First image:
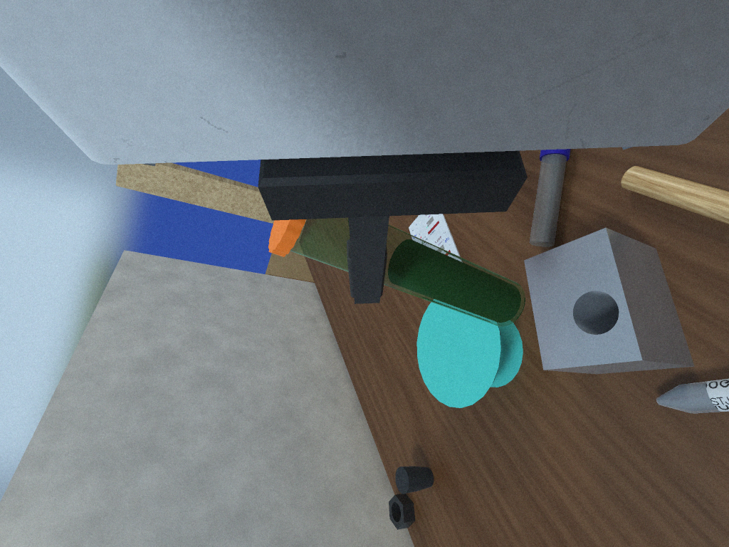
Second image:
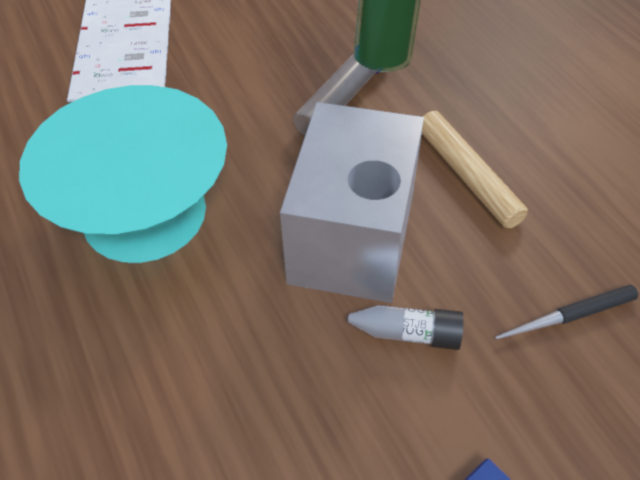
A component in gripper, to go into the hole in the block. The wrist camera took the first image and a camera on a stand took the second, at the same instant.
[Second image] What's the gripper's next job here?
Tilt the component's back end 3° to the left and 8° nearer to the camera, pivoting on its tip. Shift the component 0.61 cm further from the camera. Then guide it straight in.
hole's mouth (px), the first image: x=594, y=312
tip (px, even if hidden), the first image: x=505, y=303
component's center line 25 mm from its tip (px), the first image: x=471, y=290
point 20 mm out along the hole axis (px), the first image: x=576, y=308
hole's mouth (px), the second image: x=374, y=179
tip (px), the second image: x=382, y=57
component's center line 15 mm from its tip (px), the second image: x=386, y=25
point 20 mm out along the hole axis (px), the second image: x=376, y=153
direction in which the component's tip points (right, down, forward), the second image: [-0.05, 0.70, 0.71]
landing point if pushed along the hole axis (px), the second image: x=373, y=188
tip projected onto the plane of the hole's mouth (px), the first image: x=597, y=321
